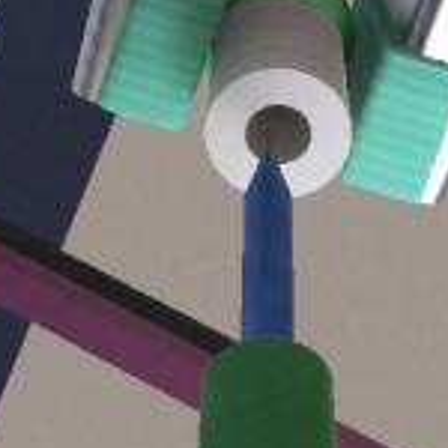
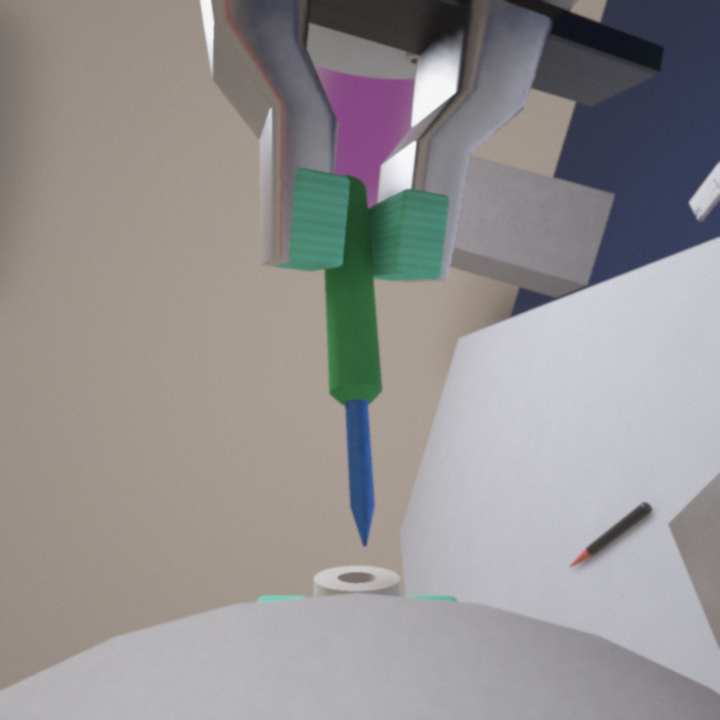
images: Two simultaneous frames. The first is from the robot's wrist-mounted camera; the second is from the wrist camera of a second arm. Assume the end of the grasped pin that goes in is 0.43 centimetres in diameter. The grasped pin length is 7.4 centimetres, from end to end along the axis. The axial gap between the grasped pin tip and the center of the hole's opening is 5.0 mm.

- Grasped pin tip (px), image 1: (268, 149)
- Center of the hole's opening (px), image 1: (278, 134)
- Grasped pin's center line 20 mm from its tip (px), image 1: (267, 317)
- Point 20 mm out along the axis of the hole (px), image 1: (279, 259)
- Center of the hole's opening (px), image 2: (356, 577)
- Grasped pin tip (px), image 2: (364, 546)
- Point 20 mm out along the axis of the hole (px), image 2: (356, 453)
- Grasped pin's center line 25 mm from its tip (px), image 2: (356, 399)
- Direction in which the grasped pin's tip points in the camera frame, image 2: [0.06, 0.94, -0.34]
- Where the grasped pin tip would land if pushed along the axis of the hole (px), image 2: (365, 579)
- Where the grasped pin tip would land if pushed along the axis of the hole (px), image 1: (268, 122)
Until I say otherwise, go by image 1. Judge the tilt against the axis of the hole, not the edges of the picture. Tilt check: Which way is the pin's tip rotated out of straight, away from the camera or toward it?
The tip is rotated 10° toward the camera.
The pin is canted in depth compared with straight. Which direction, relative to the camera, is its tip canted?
Toward the camera
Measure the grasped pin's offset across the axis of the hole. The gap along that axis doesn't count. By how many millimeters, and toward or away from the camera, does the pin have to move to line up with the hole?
1.4 mm away from the camera.
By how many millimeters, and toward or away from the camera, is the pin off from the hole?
1.4 mm toward the camera.
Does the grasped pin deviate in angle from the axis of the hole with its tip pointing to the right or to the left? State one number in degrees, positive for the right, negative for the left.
0
